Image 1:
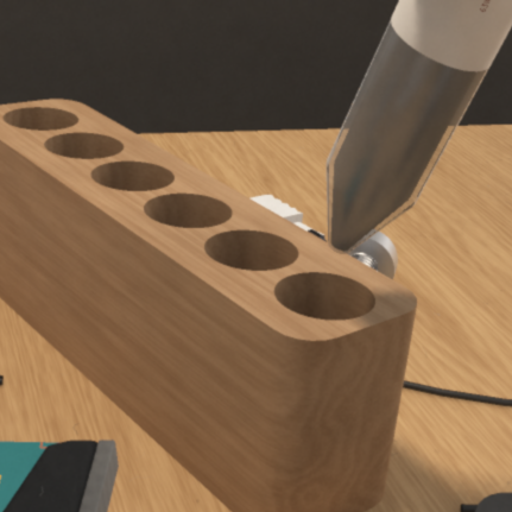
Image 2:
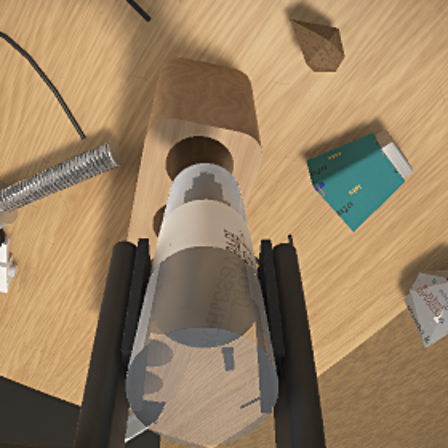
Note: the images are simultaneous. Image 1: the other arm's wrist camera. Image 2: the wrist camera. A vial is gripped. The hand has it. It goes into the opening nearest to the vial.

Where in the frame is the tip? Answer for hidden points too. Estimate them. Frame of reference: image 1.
(338,246)

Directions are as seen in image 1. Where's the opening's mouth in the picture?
(324,295)

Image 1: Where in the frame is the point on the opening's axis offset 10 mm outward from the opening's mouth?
(328,264)

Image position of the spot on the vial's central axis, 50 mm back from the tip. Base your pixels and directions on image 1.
(412,99)

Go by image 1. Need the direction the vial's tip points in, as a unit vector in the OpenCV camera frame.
[-0.35, 0.72, 0.59]

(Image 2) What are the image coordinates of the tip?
(205,181)

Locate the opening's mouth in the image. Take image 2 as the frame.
(199,165)

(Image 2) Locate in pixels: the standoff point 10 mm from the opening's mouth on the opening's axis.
(199,178)

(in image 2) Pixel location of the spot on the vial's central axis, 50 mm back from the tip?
(204,223)

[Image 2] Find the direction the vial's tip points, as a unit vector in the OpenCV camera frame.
[0.07, -0.37, 0.92]

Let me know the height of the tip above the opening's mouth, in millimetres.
18.4 mm

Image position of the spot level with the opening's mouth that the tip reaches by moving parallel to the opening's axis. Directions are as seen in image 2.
(205,157)

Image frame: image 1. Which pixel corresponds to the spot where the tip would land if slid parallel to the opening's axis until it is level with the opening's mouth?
(331,303)

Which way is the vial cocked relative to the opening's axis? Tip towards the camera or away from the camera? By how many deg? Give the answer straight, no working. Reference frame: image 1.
away, 11.0°

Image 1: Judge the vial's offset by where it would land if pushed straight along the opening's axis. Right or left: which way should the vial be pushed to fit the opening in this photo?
It should be pushed to the left.

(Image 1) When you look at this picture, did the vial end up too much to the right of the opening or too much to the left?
right

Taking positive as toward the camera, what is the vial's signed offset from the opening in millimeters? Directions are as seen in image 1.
+4.7 mm

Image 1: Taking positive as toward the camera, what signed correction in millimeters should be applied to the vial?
-4.7 mm

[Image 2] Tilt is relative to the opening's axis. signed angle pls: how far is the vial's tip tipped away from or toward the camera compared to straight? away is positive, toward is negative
+19.1°

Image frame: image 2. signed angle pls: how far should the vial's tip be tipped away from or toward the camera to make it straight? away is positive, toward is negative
-19.1°
